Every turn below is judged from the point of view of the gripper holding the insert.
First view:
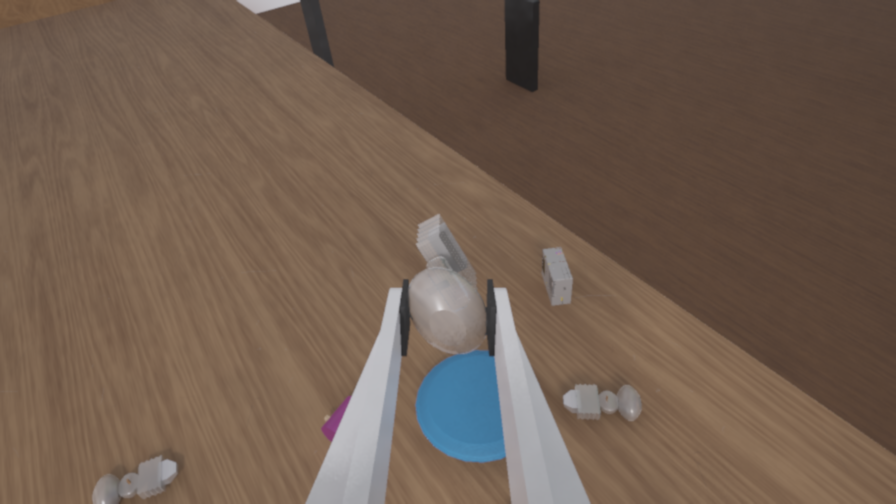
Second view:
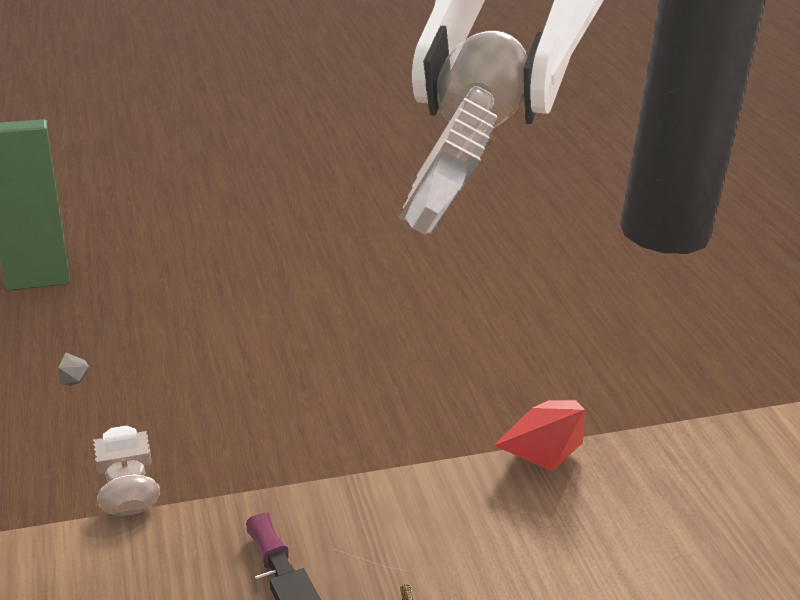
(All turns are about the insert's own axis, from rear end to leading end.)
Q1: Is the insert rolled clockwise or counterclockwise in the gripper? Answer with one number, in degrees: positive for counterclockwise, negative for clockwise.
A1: +30

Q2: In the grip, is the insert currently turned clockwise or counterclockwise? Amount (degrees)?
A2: 30° counterclockwise
